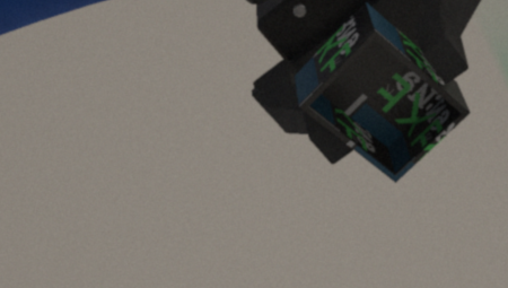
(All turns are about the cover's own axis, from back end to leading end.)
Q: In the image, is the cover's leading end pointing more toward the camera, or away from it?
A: Toward
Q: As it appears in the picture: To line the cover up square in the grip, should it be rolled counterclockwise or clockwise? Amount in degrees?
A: Clockwise, 10 deg
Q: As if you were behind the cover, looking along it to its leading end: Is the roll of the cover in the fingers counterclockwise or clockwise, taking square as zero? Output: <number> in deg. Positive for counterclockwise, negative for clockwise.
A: -10
